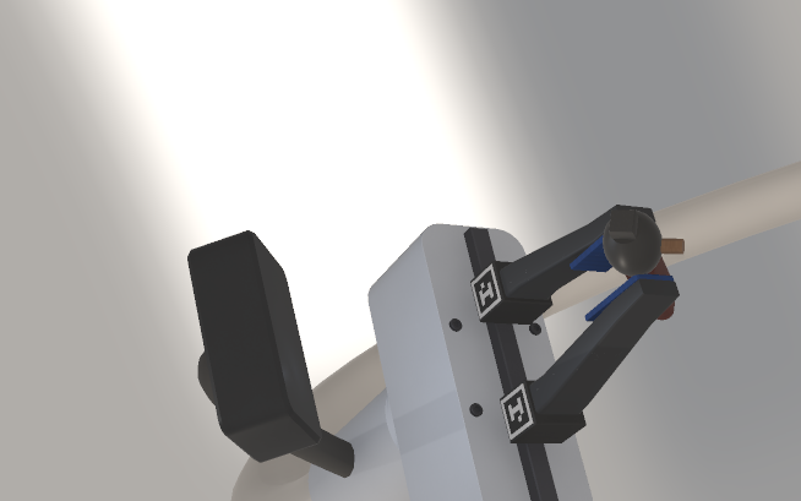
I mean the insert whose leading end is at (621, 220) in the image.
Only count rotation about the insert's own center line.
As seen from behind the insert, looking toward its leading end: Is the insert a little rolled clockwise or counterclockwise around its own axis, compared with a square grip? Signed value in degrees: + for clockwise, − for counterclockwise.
-22
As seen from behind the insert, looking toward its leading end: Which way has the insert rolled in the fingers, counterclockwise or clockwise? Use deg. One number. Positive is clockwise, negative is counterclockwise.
-22
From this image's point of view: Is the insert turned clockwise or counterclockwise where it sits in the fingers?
Clockwise
